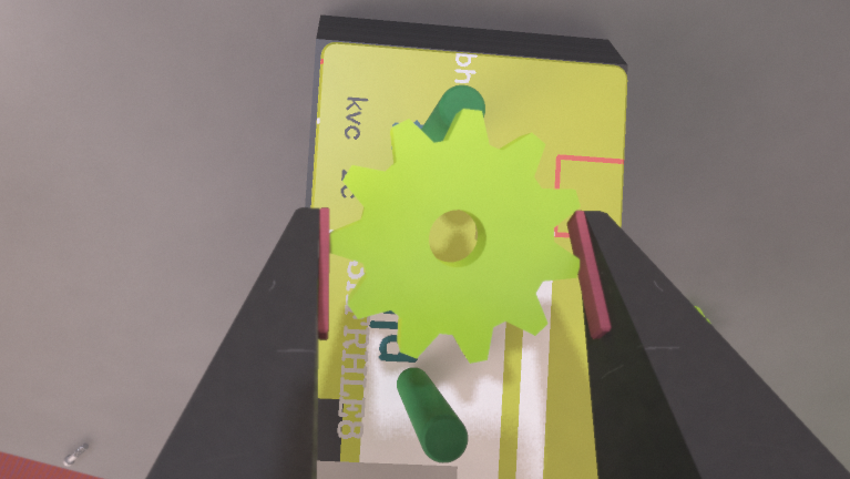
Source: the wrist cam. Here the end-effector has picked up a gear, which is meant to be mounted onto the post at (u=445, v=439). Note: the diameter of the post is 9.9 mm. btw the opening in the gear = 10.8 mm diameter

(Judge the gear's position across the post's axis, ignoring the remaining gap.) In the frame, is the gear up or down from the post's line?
It's up from the line in the frame.
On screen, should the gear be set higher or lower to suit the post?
lower
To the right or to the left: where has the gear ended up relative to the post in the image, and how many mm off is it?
To the right, 0.6 mm
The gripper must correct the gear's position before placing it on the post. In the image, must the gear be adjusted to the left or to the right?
To the left
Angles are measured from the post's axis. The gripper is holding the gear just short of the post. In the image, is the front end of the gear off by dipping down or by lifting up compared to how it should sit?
up
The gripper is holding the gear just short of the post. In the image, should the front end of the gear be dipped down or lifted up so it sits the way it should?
down
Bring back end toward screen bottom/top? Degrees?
Toward screen top, 7°
